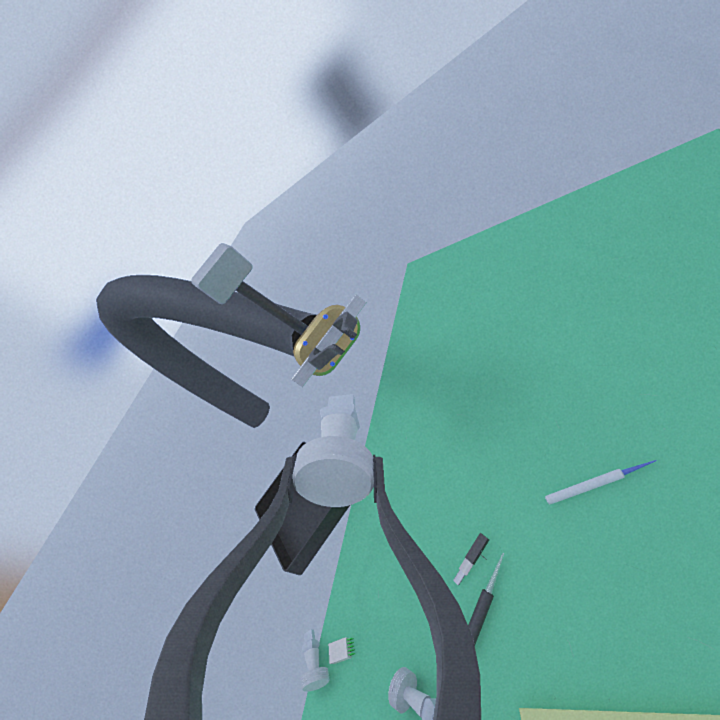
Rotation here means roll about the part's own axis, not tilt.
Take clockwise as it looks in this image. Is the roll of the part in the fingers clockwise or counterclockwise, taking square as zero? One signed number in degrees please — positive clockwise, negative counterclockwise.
-11

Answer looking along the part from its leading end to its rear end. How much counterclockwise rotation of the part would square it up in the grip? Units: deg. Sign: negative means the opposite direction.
11
